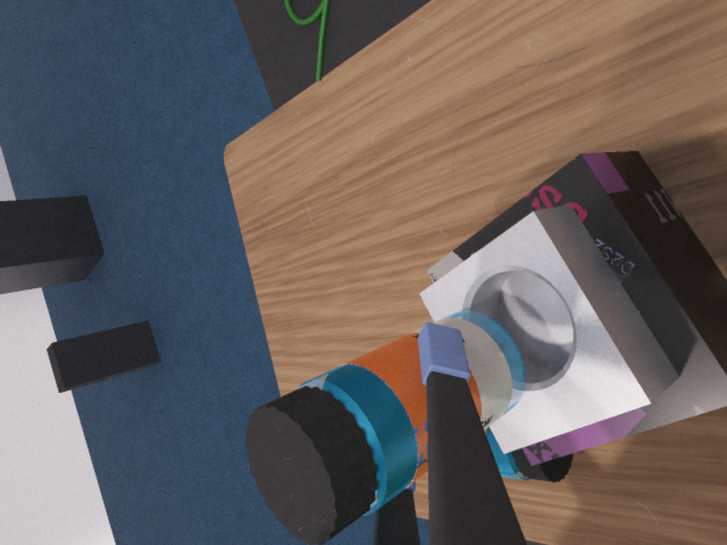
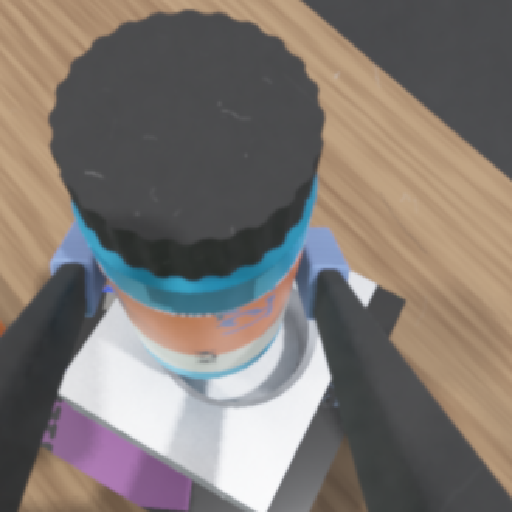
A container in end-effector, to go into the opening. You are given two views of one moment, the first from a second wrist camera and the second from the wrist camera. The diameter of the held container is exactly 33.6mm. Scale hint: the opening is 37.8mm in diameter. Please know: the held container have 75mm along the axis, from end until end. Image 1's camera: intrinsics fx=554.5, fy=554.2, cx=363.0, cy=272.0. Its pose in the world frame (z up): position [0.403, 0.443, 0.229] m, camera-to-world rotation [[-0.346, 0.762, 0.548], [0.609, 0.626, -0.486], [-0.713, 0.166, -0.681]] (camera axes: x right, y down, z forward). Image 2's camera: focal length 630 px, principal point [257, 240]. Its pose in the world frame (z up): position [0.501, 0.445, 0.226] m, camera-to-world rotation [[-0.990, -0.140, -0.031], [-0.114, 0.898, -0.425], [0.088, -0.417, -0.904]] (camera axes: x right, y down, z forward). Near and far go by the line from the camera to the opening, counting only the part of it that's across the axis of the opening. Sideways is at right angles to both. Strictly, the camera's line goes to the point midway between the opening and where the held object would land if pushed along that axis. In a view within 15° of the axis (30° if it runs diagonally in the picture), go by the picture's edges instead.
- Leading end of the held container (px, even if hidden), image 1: [479, 361]
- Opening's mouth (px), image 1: [514, 328]
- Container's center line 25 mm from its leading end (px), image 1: [429, 391]
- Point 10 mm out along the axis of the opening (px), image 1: [497, 336]
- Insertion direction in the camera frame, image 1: [0.71, -0.17, 0.68]
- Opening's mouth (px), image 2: [235, 323]
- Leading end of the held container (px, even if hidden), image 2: [209, 305]
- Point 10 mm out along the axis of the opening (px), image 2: [238, 311]
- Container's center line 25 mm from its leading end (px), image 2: [204, 267]
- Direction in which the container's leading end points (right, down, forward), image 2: [-0.04, 0.39, 0.92]
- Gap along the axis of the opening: 17 mm
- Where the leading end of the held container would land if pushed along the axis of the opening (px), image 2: [207, 327]
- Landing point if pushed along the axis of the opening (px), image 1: [508, 347]
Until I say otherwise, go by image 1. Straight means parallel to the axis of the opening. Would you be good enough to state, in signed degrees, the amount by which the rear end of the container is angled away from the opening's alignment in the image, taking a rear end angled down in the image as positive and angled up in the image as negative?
+3°
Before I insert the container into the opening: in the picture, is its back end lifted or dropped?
Dropped
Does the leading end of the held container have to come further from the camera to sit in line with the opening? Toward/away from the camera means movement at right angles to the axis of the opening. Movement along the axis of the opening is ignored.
No
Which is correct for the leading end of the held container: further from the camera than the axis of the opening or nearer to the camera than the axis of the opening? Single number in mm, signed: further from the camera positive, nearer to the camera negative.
+5
